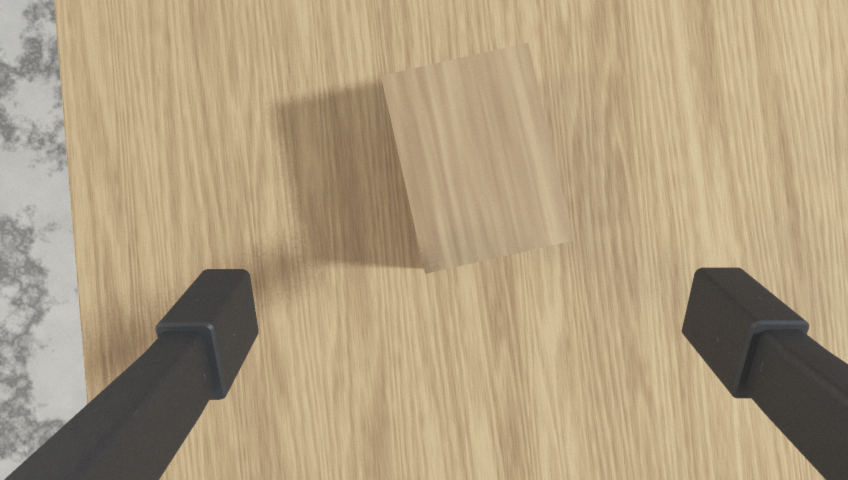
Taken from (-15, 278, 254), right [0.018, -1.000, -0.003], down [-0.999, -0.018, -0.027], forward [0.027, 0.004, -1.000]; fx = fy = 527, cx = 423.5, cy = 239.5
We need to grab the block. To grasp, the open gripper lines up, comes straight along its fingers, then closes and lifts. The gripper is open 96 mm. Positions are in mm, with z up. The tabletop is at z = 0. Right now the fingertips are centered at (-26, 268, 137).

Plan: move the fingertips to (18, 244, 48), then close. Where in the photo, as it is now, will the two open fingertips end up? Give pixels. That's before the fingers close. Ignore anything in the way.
(391, 171) and (636, 170)

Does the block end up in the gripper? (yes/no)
yes

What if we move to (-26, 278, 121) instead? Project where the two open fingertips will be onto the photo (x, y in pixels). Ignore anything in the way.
(236, 298) and (615, 297)

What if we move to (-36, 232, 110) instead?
(416, 332) and (768, 331)

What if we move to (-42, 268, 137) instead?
(253, 374) and (686, 373)

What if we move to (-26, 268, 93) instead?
(302, 289) and (617, 288)

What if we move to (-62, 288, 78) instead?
(250, 394) and (538, 393)
